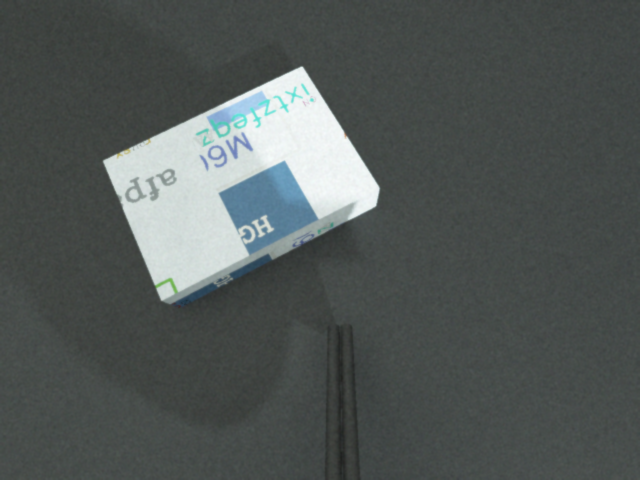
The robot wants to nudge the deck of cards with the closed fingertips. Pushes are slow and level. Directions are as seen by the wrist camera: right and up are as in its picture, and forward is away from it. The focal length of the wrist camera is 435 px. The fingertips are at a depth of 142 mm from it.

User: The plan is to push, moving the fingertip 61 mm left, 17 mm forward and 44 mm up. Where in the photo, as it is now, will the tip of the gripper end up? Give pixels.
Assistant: [170, 208]

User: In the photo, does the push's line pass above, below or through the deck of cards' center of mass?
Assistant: Below it

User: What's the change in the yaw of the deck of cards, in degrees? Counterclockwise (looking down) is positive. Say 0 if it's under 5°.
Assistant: -39

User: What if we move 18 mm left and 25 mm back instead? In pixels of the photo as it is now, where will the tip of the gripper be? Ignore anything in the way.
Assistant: [279, 362]

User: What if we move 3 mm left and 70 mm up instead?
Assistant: [332, 127]
